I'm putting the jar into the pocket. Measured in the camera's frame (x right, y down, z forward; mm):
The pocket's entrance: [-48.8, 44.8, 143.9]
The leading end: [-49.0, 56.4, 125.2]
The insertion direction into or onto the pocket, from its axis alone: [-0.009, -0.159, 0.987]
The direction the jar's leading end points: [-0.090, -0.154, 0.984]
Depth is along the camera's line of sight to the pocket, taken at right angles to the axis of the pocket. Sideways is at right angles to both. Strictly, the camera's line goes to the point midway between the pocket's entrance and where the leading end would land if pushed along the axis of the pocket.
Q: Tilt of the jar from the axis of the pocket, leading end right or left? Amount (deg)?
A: Left, 4°
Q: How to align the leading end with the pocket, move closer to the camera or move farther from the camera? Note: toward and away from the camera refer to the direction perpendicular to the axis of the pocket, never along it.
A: Closer
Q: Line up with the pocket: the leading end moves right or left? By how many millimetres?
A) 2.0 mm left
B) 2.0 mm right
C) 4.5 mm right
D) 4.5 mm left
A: D
